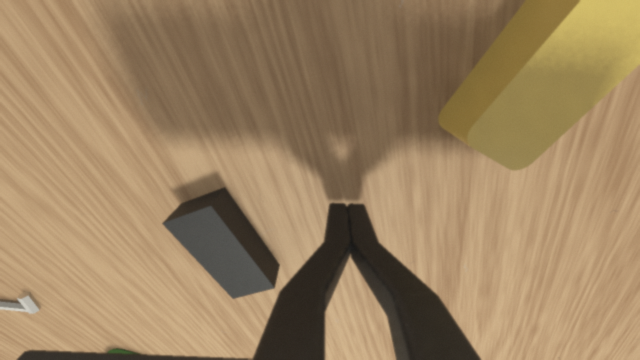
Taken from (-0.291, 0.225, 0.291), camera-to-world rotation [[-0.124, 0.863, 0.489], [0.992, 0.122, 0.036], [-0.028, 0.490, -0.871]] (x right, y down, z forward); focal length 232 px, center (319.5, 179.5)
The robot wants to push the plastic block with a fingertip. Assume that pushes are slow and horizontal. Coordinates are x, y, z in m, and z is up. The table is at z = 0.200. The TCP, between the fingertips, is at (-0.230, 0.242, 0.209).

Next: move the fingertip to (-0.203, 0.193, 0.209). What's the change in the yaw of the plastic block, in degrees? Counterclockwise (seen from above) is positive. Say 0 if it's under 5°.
0

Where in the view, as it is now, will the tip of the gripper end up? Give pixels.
(237, 246)
